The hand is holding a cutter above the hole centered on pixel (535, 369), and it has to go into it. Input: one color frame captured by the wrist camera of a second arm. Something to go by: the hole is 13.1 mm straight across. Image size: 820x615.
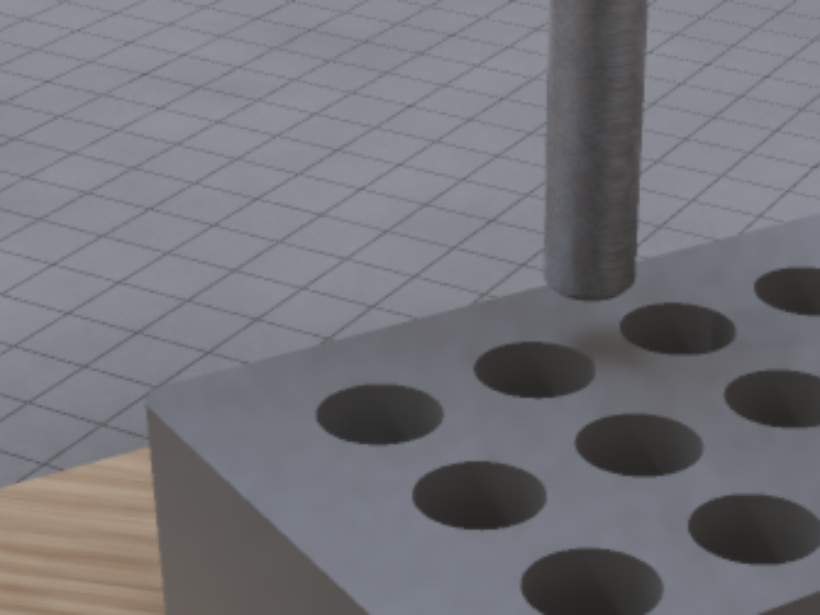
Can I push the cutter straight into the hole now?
No. Move the cutter 5.5 mm left and 6.6 mm towards the camera. Then slide it straight in.
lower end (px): (588, 285)
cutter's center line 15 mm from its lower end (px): (593, 153)
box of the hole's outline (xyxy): [474, 342, 596, 398]
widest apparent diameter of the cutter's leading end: 73 px
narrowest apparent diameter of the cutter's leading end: 31 px
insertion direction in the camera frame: [-0.05, 0.82, 0.56]
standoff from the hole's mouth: 6.9 mm
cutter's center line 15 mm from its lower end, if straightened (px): (593, 153)
